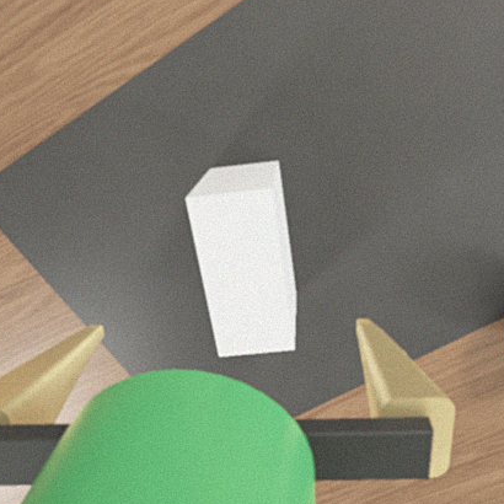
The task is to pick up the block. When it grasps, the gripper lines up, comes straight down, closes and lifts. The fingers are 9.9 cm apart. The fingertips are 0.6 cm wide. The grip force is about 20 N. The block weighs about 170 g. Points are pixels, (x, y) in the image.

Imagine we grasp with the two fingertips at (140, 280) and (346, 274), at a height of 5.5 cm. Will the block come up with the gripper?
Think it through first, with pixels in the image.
Way in: clear.
The fingers overlap it by 0.4 cm from their tips.
Width at the pads: 3.8 cm
Once gripped, the pads press on it about 5° from head-on.
Weight: about 170 g
Center of mass: (250, 254), 0.2 cm horizontally from the middle of where it's gripped
The pads can hold that.
Answer: Yes
